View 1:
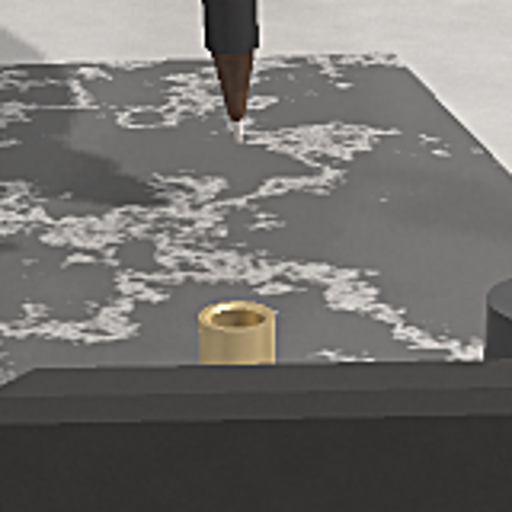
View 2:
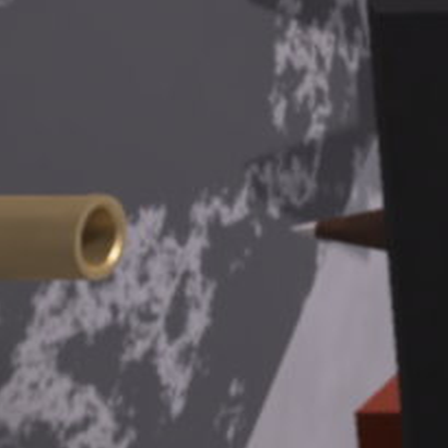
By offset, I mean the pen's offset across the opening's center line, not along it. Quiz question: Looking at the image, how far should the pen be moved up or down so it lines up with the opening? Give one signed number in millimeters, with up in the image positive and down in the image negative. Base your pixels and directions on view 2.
-0.9 mm
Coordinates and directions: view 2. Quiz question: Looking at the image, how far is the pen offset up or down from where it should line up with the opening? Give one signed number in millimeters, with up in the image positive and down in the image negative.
+0.9 mm
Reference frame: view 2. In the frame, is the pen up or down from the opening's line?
It's up from the line in the frame.
